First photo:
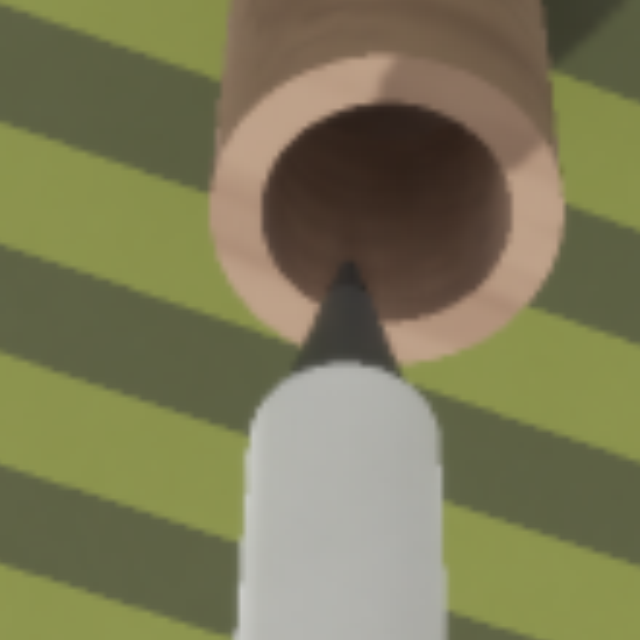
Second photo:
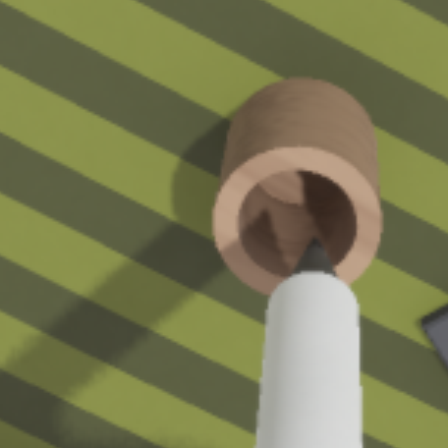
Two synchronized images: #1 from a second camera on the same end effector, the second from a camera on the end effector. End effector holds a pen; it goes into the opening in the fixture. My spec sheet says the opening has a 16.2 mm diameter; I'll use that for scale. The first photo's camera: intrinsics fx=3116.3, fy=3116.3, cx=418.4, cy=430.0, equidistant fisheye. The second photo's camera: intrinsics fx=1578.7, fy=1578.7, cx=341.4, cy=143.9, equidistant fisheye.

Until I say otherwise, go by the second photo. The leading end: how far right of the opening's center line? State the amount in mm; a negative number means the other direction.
2.5
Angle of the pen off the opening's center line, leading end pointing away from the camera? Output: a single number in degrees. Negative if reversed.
0
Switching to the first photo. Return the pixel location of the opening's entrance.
(386, 214)
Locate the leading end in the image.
(348, 267)
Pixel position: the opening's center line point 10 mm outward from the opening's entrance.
(386, 293)
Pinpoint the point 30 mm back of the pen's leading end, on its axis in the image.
(342, 543)
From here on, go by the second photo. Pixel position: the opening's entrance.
(297, 225)
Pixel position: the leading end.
(315, 241)
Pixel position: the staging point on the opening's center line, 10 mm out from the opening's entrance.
(295, 257)
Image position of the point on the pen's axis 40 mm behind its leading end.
(310, 397)
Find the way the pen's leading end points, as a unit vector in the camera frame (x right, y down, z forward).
[0.00, -0.37, 0.93]
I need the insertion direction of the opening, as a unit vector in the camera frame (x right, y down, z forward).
[0.00, -0.36, 0.93]
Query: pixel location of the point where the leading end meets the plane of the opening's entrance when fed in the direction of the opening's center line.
(315, 223)
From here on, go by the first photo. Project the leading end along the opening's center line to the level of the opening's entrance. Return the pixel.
(348, 222)
